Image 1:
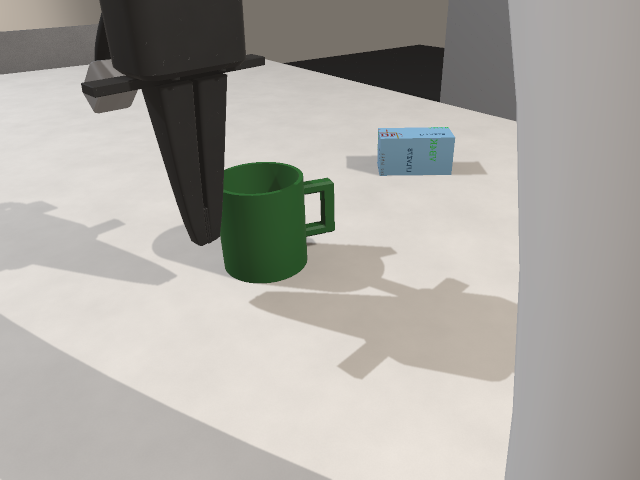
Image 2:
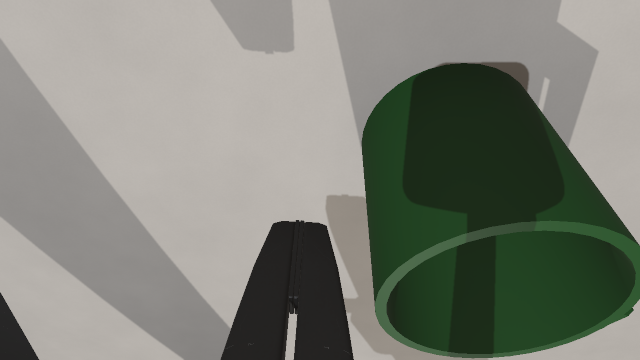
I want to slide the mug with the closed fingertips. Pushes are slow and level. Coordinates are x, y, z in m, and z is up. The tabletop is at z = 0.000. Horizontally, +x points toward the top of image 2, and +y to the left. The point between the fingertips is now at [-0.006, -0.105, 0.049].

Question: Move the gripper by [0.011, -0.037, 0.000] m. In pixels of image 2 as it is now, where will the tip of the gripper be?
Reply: [405, 210]

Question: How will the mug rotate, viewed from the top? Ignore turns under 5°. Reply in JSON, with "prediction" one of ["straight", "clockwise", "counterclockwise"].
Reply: {"prediction": "clockwise"}
